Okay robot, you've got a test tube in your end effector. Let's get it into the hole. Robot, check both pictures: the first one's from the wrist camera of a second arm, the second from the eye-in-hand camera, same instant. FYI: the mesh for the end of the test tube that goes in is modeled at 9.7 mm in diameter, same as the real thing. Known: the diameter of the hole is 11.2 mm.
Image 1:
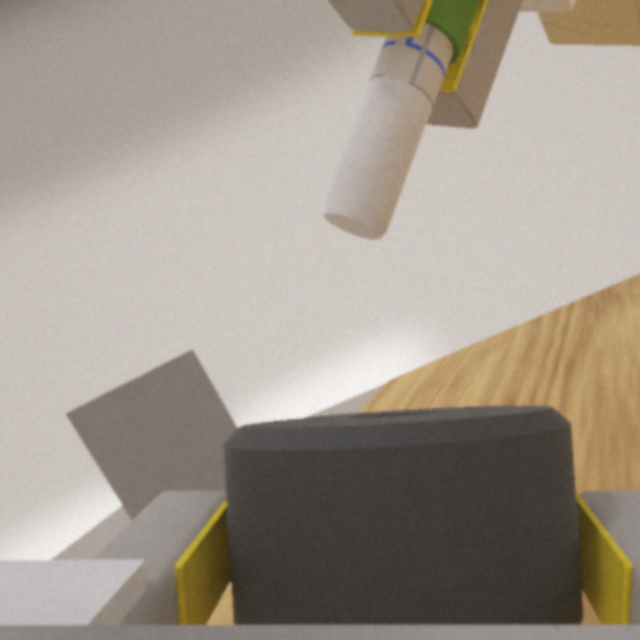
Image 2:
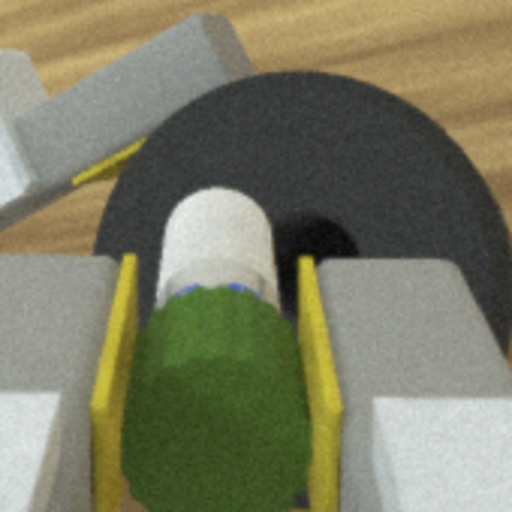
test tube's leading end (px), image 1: (352, 226)
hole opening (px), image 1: (392, 414)
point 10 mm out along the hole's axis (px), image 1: (388, 346)
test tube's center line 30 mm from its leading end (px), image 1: (422, 36)
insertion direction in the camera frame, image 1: [0.06, 1.00, -0.01]
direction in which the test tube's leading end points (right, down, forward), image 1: [-0.34, 0.94, -0.06]
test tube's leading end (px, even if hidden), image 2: (218, 236)
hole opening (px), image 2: (309, 266)
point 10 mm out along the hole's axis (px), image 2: (293, 266)
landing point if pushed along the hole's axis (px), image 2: (275, 242)
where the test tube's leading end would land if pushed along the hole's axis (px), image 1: (363, 416)
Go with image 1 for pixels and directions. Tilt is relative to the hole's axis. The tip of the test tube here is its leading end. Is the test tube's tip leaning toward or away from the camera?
It's leaning toward the camera.
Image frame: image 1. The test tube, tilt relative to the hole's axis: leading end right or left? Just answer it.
left
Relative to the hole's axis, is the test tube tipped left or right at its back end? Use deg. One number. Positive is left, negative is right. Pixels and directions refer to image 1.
-23
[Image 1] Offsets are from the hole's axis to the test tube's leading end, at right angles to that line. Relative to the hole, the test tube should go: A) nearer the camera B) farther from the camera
B
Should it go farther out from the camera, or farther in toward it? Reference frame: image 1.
Farther out from the camera, 2.1 mm.
